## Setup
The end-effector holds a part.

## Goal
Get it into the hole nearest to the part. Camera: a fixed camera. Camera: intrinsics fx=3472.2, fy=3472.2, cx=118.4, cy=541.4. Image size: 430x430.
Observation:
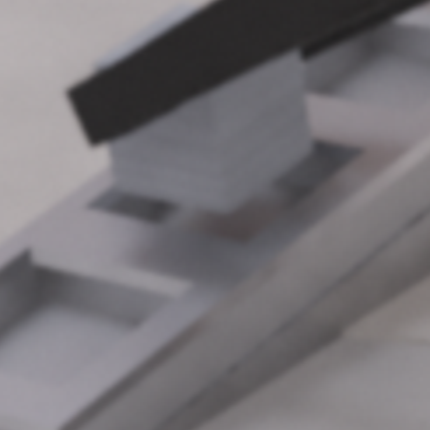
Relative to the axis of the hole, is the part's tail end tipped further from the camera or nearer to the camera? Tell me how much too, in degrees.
0°
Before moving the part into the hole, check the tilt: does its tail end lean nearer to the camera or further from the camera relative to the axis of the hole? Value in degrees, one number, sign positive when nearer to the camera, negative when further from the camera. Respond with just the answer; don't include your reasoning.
0
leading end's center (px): [214, 170]
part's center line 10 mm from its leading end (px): [206, 119]
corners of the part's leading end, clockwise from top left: [115, 190], [201, 128], [313, 150], [228, 214]
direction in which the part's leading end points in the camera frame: [0.16, 0.83, 0.53]
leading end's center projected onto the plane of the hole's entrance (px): [215, 176]
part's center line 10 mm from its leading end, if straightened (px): [205, 119]
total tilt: 0°
